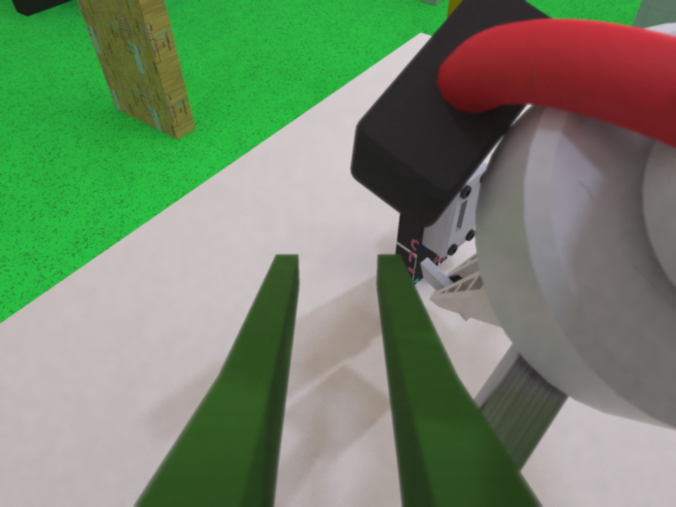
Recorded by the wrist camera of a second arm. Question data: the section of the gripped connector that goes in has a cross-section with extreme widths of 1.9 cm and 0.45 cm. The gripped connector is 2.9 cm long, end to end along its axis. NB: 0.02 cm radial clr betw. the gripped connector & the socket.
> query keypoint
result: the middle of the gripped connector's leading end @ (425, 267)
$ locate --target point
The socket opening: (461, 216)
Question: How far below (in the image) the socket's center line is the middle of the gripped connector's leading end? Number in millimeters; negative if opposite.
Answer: 29.2
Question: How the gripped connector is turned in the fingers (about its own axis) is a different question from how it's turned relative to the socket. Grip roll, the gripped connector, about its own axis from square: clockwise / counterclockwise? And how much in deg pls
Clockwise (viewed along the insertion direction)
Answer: counterclockwise, 1°
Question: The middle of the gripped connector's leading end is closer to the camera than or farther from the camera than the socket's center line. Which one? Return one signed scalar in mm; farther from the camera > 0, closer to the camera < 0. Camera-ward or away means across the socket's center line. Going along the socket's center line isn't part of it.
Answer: -4.3
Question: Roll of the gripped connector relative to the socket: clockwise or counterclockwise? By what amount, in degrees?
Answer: counterclockwise, 22°
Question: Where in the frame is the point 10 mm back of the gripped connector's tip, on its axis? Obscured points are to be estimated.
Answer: (439, 282)
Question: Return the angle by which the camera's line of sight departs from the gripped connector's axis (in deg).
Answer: 71°
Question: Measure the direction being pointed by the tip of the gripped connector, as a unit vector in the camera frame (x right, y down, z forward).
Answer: [-0.60, -0.66, 0.45]
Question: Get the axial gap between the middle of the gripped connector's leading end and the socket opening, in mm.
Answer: 1.1 mm
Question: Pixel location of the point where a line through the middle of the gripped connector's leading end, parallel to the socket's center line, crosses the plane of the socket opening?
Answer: (423, 266)
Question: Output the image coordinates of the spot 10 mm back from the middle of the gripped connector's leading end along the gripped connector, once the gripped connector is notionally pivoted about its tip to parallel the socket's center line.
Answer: (441, 279)
